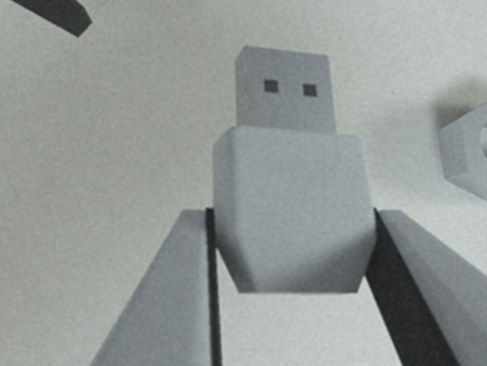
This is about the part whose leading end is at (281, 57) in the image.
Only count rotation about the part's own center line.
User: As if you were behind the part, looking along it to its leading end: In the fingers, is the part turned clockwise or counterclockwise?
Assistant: Clockwise
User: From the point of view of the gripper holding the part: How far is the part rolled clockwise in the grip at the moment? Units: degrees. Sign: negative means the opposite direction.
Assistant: 13
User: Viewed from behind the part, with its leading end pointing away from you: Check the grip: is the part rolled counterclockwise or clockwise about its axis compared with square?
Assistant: Clockwise
